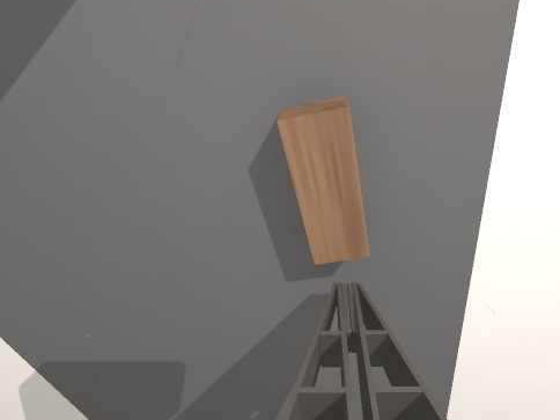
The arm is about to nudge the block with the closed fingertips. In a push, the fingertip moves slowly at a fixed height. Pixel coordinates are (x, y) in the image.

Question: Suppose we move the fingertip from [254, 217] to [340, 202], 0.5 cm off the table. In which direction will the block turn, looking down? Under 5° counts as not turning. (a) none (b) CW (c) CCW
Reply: c
